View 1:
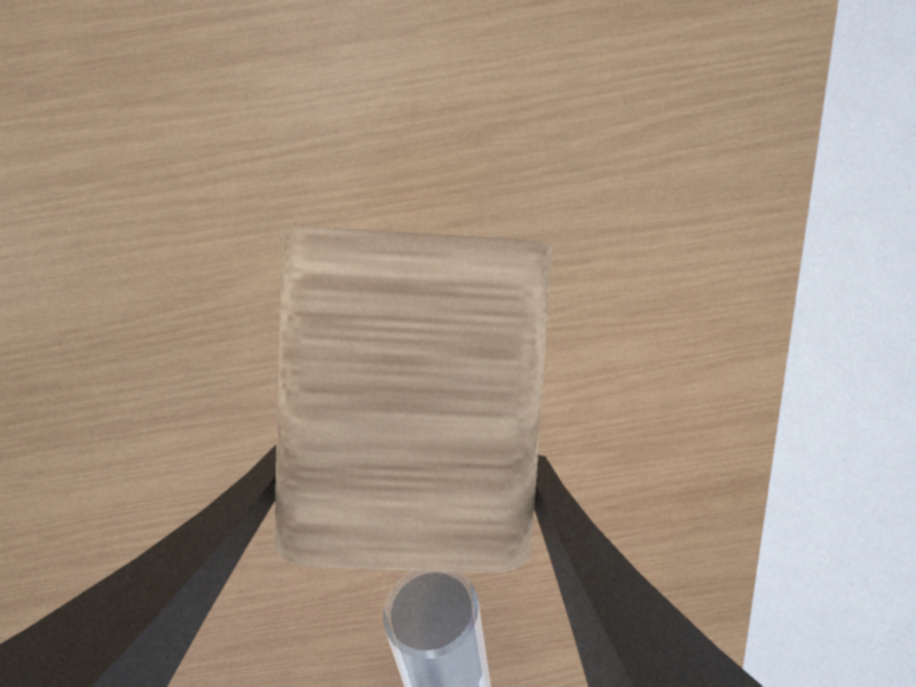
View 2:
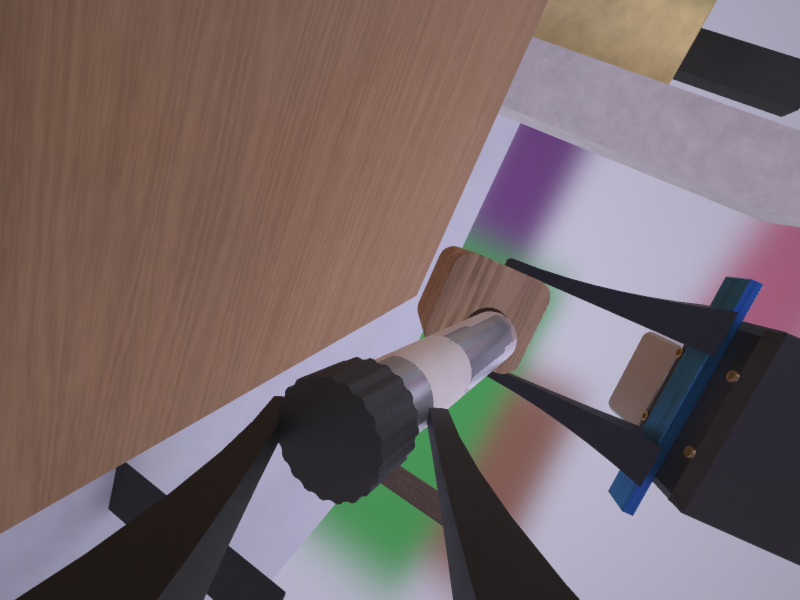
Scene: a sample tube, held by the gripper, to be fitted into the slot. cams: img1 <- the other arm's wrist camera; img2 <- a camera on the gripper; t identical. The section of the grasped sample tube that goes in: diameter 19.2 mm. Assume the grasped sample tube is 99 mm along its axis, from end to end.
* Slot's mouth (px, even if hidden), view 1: [441, 520]
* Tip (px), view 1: [429, 605]
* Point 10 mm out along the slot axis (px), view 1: [438, 571]
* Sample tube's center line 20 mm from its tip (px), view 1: [442, 655]
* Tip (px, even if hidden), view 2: [491, 336]
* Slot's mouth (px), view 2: [487, 330]
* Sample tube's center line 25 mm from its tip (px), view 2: [468, 351]
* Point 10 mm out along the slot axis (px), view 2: [492, 336]
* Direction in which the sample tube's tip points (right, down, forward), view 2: [0.48, -0.12, 0.87]
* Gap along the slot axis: 1.87 cm
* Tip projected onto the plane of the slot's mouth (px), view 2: [482, 325]
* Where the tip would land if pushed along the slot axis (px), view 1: [434, 514]

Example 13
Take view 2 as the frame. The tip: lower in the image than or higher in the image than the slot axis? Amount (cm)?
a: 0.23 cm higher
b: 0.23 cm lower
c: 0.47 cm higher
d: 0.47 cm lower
a

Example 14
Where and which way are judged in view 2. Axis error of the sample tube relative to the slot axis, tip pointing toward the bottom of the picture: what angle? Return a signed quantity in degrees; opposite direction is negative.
2

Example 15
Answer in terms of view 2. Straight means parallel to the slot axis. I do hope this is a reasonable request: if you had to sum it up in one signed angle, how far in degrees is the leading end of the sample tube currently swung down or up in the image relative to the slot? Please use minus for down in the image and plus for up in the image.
-2°

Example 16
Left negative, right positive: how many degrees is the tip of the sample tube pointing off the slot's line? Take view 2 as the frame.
30°

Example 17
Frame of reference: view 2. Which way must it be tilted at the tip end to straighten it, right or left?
left

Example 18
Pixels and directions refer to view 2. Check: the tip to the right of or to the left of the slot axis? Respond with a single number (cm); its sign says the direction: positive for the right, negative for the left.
-0.22

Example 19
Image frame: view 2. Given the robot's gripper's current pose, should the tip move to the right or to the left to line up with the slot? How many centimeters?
Right, 0.22 cm
